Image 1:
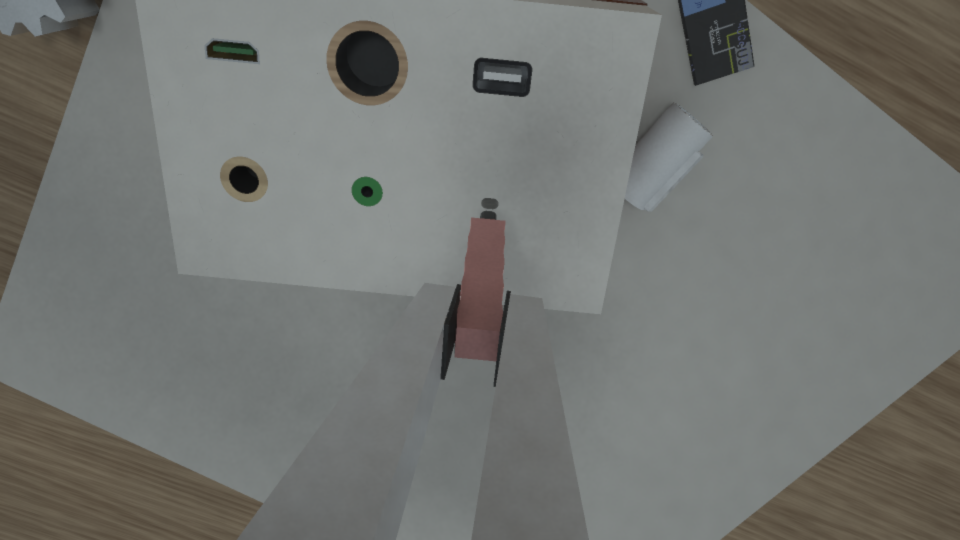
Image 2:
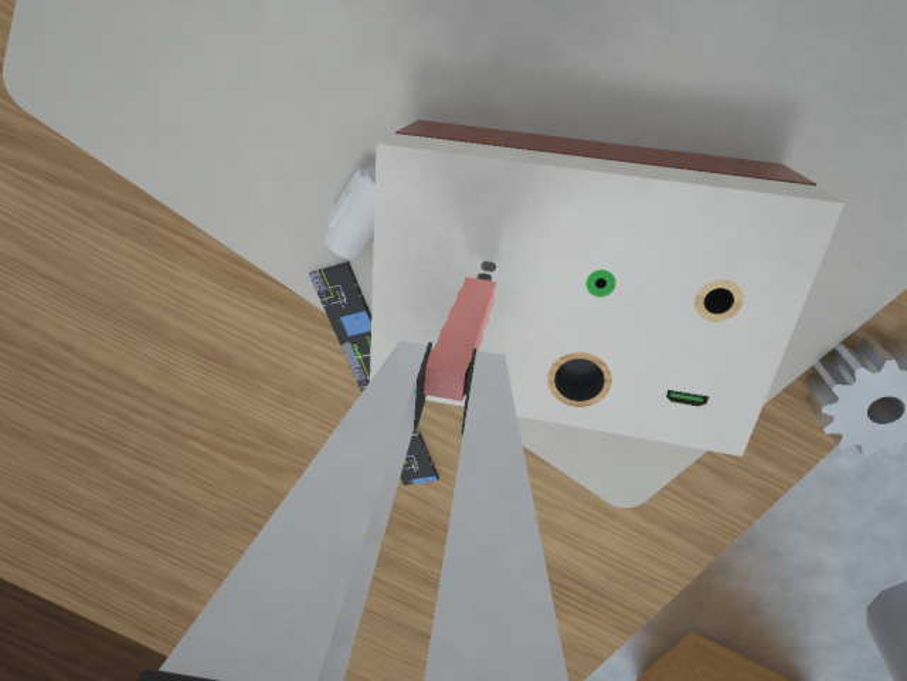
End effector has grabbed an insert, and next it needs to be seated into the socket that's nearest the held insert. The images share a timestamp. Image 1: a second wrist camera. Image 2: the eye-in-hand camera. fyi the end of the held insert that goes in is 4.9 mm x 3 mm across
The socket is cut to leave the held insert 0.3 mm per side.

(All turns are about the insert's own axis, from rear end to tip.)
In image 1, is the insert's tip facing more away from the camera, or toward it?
Away
